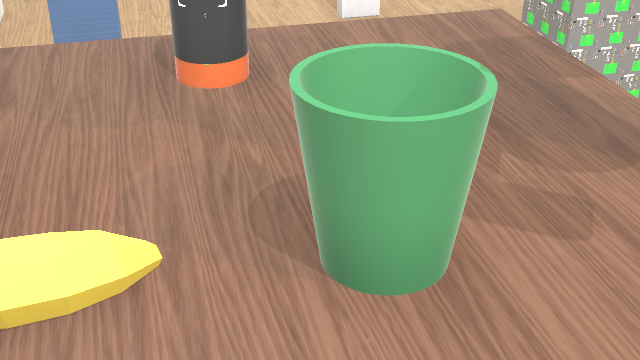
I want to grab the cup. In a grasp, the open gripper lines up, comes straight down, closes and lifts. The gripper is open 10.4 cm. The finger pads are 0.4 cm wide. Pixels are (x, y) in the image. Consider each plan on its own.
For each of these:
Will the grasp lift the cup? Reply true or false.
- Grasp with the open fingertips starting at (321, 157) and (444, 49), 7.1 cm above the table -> true
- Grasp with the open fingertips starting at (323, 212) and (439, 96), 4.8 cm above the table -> true
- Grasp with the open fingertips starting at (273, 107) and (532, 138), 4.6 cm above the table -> false
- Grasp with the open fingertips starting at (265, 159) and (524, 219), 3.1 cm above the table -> true
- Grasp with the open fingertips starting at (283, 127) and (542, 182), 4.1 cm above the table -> true
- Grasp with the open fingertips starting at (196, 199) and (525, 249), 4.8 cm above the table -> false
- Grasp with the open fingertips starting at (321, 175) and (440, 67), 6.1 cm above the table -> true
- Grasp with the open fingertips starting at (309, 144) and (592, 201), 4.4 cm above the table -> false
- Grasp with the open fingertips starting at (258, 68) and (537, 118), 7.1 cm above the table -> true
